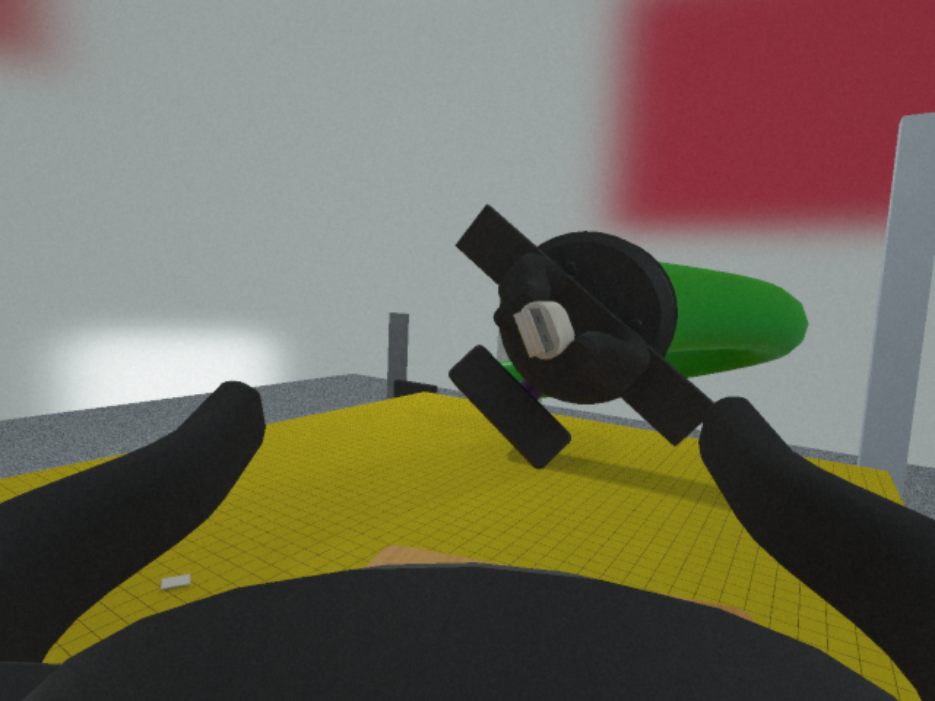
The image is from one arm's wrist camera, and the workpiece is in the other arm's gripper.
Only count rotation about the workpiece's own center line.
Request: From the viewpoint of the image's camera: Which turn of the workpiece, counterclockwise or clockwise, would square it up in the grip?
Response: Counterclockwise

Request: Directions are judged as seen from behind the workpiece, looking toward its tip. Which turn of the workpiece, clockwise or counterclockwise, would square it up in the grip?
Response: Clockwise
